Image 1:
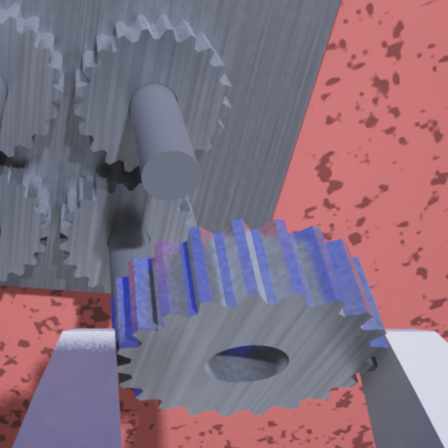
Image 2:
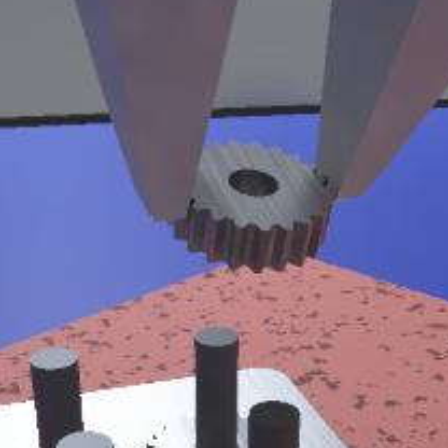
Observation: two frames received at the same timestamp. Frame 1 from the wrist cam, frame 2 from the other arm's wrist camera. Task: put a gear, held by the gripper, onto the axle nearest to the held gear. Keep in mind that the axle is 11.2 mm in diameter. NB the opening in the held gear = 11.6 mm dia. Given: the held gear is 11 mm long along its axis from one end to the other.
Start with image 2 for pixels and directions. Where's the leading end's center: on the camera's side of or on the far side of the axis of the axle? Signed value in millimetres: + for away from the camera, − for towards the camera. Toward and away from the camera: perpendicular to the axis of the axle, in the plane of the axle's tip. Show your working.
Image 2: leading end at [246, 224], axle at [216, 336]
Image 1: leading end at [233, 294], axle at [170, 176]
Let g be the gap along the axis, d the offset away from image 2's camera, and s the offset to the right in image 2
s ≈ 7.0 mm
In image 2 it looks 26.1 mm out along the axis: 0.9 g + 0.43 d - 0.01 s = 26.1
In image 1 it looks 19.9 mm out along the axis: 0.53 g - 0.64 d + 0.56 s = 19.9
Solving: g = 29.4 mm, d = -0.6 mm
Final answer: -0.6
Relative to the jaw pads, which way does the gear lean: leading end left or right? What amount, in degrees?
0°
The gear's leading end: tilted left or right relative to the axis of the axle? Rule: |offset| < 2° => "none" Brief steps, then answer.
Leading end at [246, 224]
10 mm back along its center line: [252, 187]
If it were straight, that would be at [247, 182]
The difference has a component of 5.4 px right
At about 4.39 px/mm, that's 5.4 / 4.39 = 1.2 mm
Its rear end leans asin(1.2 / 10) = 7° that way, so its leading end points left
Final answer: Left
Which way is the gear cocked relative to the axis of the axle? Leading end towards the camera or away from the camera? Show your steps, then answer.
If it were straight, the gear would be seen about 72° from end-on
It's seen about 57° from end-on
Its rear end leans 72 - 57 = 15° towards the camera, so its leading end points away from the camera
Final answer: Away
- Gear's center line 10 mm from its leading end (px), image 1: [245, 356]
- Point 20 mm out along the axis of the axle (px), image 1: [186, 238]
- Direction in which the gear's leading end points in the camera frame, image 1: [0.00, -0.73, 0.68]
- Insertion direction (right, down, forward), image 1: [0.00, -0.50, 0.86]
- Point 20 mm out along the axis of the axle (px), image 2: [216, 260]
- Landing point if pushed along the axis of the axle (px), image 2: [244, 337]
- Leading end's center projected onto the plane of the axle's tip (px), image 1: [200, 192]
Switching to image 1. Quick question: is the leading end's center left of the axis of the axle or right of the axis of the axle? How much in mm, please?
Right, 4.6 mm
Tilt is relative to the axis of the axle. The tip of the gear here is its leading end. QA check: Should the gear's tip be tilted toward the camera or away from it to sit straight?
The tip should be tilted 16° away from the camera.
